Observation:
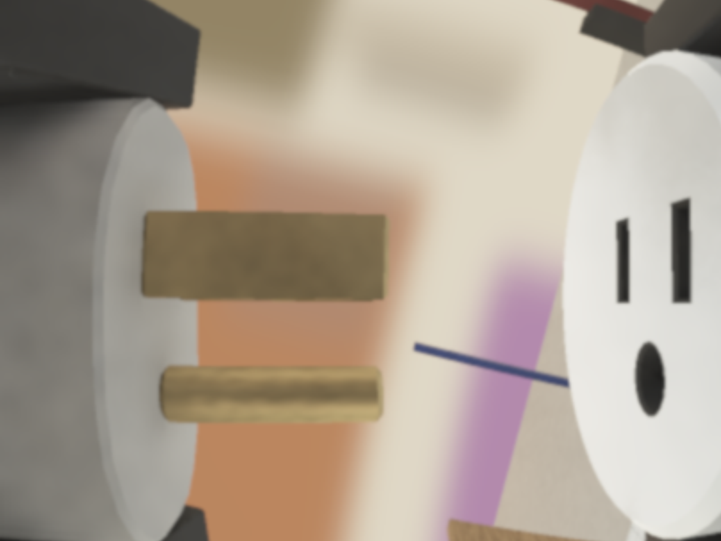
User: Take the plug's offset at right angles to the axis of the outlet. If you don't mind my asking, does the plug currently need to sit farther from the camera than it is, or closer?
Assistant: closer
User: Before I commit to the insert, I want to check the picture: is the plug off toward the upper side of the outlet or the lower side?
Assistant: It's off toward the lower side in the picture.
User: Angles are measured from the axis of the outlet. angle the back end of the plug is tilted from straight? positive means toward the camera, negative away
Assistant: +4.5°
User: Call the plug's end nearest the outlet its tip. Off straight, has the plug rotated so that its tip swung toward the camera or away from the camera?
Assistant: Away from the camera
